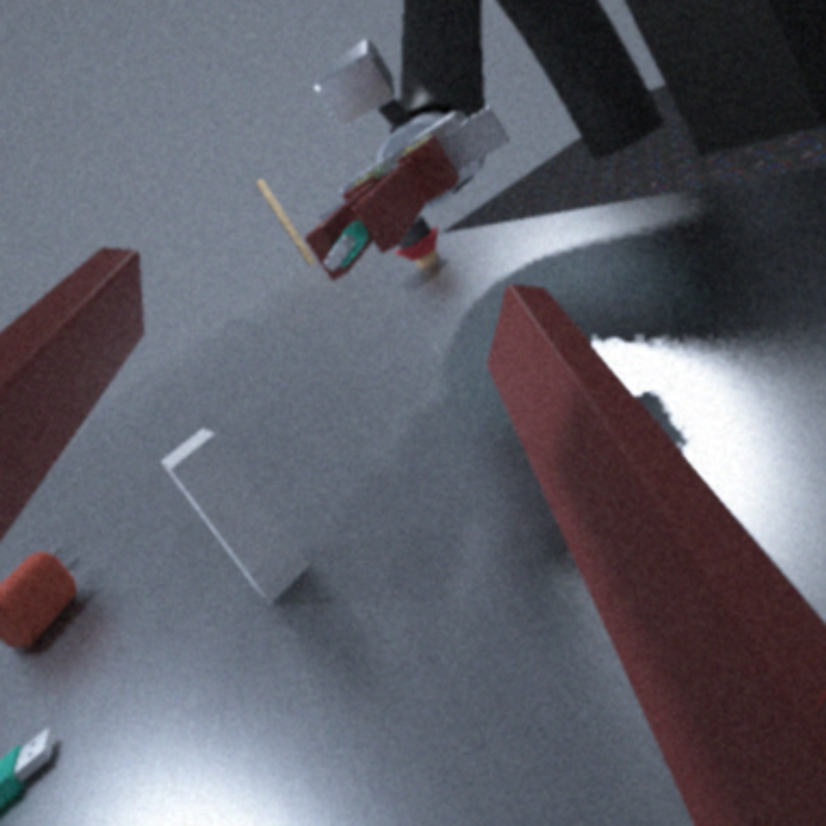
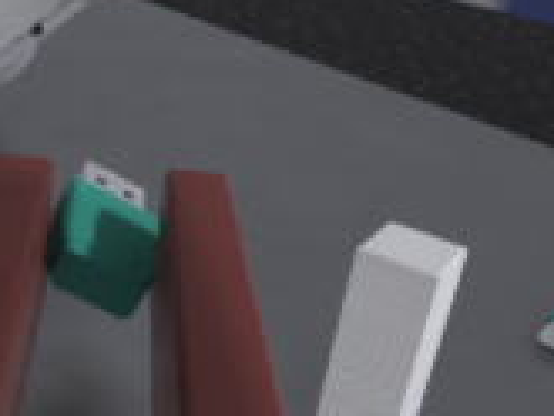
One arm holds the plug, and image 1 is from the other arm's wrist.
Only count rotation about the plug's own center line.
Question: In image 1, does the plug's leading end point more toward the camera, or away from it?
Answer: toward

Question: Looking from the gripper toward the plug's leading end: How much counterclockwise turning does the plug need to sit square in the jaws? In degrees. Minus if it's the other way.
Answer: 24

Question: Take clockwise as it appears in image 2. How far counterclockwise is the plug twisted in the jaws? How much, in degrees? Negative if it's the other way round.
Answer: -24
